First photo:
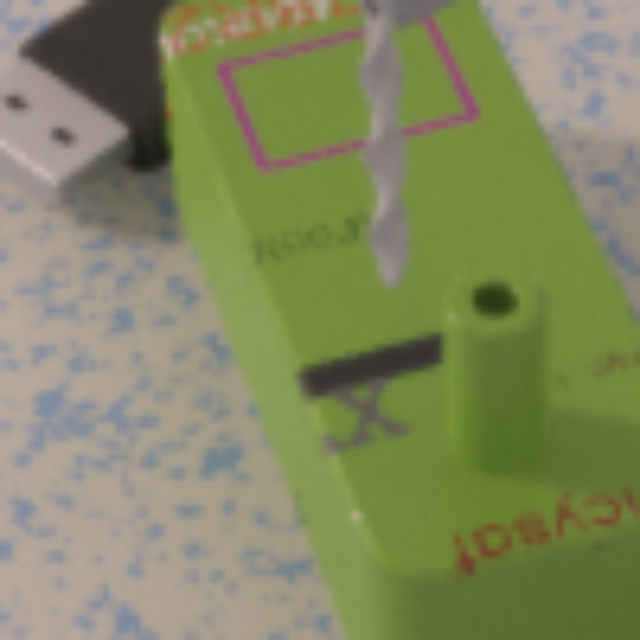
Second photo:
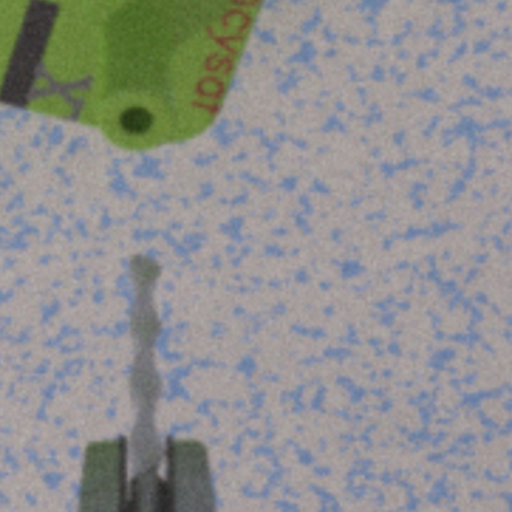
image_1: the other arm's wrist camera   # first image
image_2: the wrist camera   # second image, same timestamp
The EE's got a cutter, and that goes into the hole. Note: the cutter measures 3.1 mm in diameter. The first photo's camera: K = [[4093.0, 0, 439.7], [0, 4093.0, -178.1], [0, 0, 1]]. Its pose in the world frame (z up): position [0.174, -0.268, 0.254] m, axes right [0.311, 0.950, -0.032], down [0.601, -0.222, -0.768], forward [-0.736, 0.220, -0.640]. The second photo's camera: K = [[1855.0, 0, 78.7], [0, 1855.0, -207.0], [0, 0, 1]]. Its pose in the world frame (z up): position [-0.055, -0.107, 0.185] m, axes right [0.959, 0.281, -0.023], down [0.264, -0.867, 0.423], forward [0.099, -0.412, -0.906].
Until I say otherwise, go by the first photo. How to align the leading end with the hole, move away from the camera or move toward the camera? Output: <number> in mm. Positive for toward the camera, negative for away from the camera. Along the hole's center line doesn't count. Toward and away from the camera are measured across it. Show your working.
The first photo: leading end at (390, 272), hole at (495, 298)
The second photo: leading end at (145, 262), hole at (136, 121)
Let g be the gap along the axis, d the offset away from the first photo's camera, and s the offset to the right in the first photo
s ≈ -7.4 mm
In the first photo it looks 2.0 mm out along the axis: 0.69 g + 0.72 d + 0.01 s = 2.0
In the second photo it looks 13.0 mm out along the axis: 0.57 g - 0.46 d - 0.68 s = 13.0
Solving: g = 9.2 mm, d = -5.9 mm
Answer: -5.9

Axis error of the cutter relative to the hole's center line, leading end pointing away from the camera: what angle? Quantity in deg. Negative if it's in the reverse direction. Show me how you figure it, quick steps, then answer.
If it were straight, the cutter would be seen about 44° from end-on
It's seen about 44° from end-on
Its tail end leans 44 - 44 = 0°
Answer: 0
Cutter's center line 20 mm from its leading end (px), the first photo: (379, 63)
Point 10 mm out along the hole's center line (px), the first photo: (492, 200)
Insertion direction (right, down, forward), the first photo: [0.03, 0.77, 0.64]
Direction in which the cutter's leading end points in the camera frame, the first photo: [0.03, 0.77, 0.63]
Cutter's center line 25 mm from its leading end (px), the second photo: (146, 459)
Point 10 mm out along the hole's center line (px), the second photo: (137, 185)
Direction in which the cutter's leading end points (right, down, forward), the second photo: [0.03, -0.42, 0.91]
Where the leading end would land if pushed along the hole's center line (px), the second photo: (144, 201)
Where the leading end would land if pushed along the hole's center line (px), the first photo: (395, 361)
